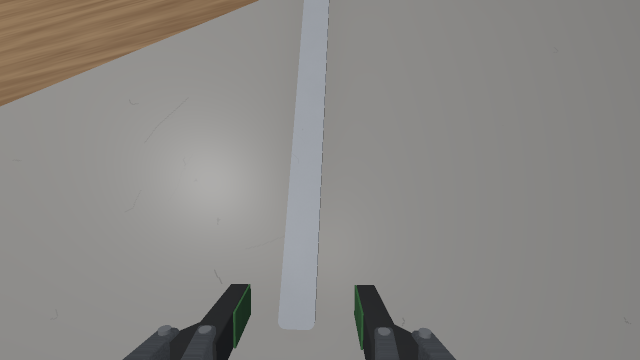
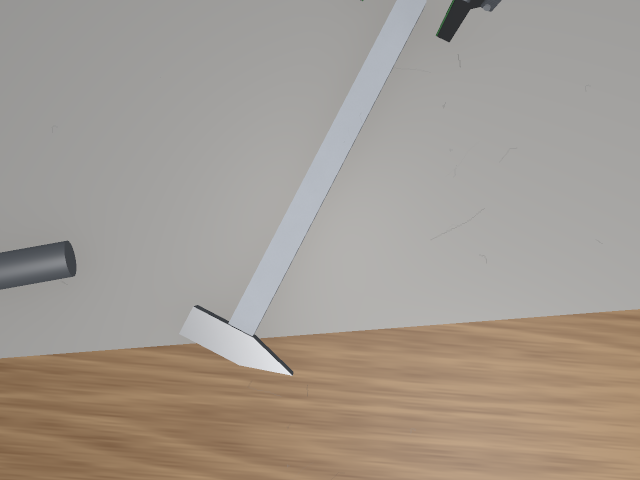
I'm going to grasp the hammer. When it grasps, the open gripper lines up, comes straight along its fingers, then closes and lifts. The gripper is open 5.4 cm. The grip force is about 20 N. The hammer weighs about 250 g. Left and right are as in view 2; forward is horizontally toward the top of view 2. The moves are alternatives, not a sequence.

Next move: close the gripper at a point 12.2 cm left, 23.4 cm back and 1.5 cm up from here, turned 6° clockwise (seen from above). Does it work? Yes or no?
No

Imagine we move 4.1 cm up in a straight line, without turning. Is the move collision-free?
Yes.

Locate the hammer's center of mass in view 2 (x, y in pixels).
(247, 309)

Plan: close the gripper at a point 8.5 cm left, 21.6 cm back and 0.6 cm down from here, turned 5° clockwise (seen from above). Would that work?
No

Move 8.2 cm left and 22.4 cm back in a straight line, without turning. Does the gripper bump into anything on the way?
Yes.

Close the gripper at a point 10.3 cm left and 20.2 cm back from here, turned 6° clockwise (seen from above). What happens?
It's held firmly, and lifts cleanly.

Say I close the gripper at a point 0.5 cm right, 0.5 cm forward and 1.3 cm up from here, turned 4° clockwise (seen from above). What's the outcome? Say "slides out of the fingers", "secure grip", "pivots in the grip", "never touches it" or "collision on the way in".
never touches it

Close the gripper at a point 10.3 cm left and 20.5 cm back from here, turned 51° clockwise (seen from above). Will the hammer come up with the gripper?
No.

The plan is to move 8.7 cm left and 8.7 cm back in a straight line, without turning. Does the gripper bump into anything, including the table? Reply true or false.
true
